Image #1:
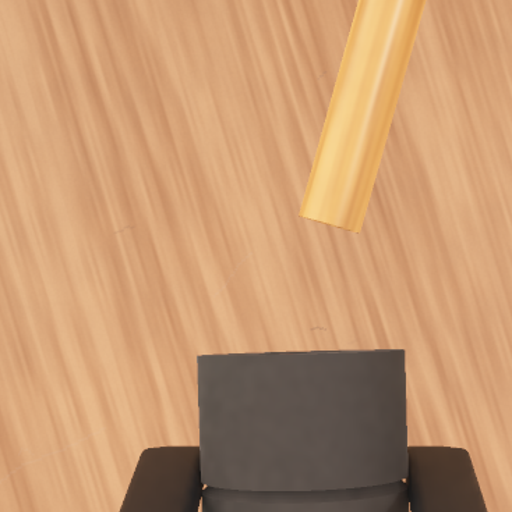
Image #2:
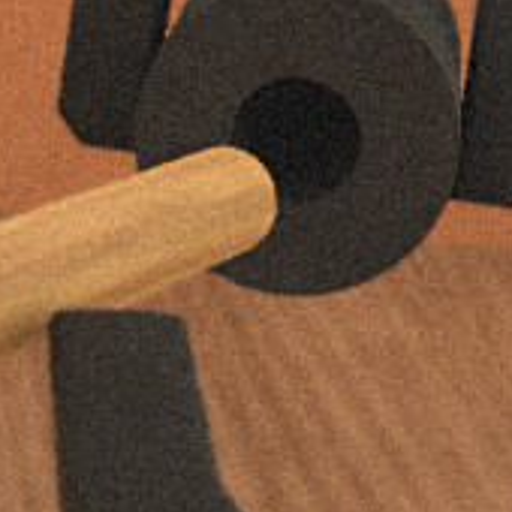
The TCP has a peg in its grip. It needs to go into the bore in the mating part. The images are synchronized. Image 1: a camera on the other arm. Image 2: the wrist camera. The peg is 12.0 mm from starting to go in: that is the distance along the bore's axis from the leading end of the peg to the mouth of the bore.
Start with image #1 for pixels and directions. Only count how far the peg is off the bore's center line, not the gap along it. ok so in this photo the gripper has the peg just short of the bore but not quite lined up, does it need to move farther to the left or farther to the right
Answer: farther to the left
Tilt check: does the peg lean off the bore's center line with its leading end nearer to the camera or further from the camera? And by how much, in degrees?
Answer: Further, 4 degrees
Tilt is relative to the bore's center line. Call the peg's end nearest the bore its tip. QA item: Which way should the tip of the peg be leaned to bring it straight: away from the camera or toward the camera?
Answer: The tip should be leaned 4° toward the camera.
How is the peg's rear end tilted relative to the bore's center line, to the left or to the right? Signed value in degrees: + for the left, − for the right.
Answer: -17
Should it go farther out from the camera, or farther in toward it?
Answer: Farther in toward the camera, 0.7 mm.
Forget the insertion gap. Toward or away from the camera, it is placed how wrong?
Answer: Too far away from the camera
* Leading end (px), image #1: [329, 224]
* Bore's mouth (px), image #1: [301, 352]
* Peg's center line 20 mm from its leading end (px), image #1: [388, 14]
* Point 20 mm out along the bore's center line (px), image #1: [294, 138]
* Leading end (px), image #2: [225, 200]
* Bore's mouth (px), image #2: [295, 142]
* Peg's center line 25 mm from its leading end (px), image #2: [25, 280]
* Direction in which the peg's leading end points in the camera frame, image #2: [0.46, -0.14, 0.87]
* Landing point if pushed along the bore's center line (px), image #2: [243, 145]
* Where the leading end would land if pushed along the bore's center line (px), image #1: [332, 351]
